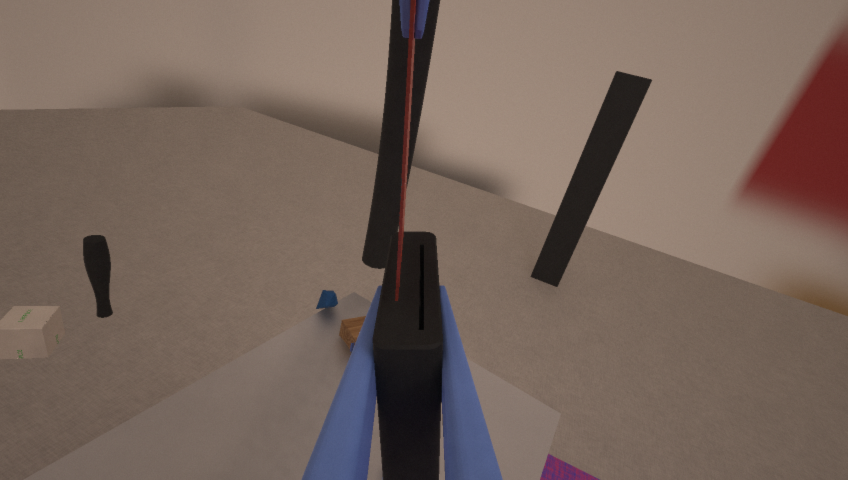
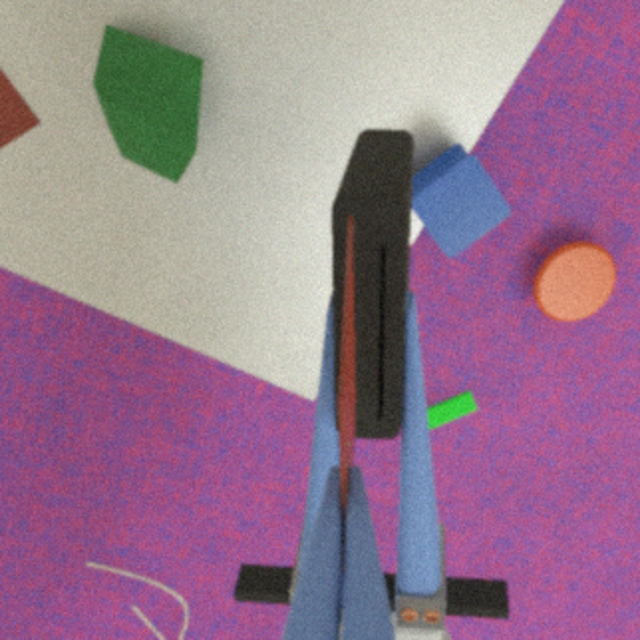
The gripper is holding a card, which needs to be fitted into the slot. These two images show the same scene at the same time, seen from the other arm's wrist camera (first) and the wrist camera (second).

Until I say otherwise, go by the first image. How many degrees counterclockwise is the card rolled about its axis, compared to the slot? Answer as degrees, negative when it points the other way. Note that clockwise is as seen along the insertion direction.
1
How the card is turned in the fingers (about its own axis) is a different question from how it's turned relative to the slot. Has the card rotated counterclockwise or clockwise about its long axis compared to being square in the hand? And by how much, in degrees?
0°
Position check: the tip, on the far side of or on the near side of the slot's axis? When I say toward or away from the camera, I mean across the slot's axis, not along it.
far side
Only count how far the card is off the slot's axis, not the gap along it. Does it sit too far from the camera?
Yes.
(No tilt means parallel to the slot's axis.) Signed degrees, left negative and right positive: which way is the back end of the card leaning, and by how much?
+4°
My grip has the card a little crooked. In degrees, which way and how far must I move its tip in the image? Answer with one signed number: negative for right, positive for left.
-4°
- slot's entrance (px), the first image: [421, 279]
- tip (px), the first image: [400, 258]
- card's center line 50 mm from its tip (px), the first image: [408, 117]
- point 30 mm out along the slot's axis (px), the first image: [421, 198]
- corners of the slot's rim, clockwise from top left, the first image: [420, 245], [423, 245], [423, 327], [418, 327]
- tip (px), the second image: [352, 312]
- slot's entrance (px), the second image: [381, 339]
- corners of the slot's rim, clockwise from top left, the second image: [380, 249], [385, 249], [382, 418], [377, 418]
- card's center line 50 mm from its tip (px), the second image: [348, 415]
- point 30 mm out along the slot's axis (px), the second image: [374, 395]
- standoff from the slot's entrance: 3.2 mm
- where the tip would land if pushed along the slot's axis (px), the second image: [353, 306]
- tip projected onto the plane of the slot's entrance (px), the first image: [400, 265]
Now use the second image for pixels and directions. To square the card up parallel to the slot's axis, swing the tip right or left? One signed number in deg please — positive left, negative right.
-4
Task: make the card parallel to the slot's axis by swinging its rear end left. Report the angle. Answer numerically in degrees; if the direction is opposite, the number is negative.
4
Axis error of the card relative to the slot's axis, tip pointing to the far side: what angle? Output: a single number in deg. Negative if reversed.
0
